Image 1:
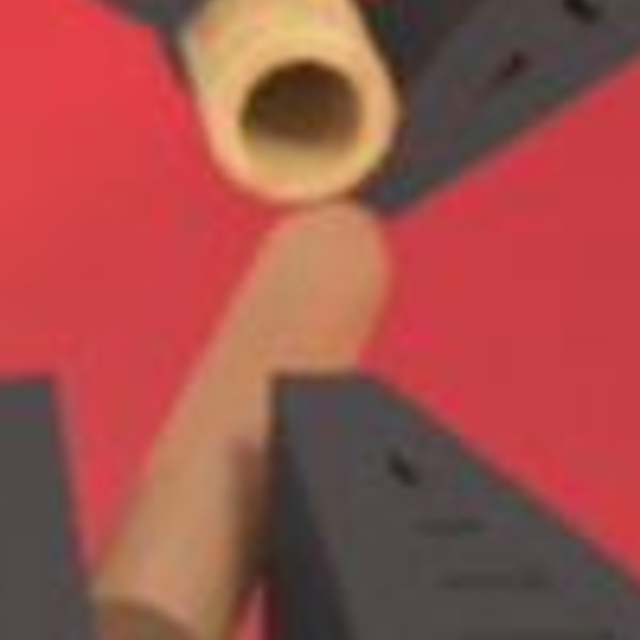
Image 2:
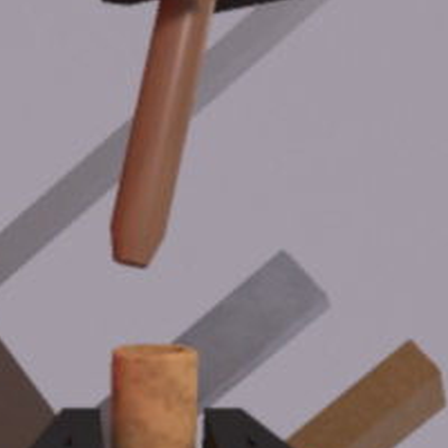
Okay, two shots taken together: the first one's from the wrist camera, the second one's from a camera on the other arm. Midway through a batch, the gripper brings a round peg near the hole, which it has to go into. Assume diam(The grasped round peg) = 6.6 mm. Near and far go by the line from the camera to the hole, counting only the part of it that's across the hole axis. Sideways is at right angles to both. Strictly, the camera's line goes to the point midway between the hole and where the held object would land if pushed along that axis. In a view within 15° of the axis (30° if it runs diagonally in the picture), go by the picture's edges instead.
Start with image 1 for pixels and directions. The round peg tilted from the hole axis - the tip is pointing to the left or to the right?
right

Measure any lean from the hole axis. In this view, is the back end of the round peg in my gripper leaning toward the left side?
Yes

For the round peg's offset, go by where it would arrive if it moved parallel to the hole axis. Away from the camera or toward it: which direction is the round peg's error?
Away from the camera.

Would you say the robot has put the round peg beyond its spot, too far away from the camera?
Yes

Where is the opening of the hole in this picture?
[301, 118]

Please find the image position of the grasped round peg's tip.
[338, 241]

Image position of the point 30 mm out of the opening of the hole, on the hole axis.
[384, 335]

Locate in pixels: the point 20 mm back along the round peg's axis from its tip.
[259, 403]

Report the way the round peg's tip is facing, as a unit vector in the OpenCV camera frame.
[0.30, -0.34, 0.89]

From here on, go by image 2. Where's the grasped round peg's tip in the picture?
[130, 263]

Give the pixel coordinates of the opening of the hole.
[154, 349]

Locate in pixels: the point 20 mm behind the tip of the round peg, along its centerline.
[165, 99]

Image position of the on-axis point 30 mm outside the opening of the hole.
[157, 84]

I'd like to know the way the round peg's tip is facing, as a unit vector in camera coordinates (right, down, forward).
[-0.22, 0.97, -0.09]

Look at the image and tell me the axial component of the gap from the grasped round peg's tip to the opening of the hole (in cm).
0.98 cm

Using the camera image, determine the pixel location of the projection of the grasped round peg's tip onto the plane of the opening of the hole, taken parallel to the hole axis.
[129, 346]

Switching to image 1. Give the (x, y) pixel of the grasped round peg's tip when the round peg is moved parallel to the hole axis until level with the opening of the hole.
[314, 176]

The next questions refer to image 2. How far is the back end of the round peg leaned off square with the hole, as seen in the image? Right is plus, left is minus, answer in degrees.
11°
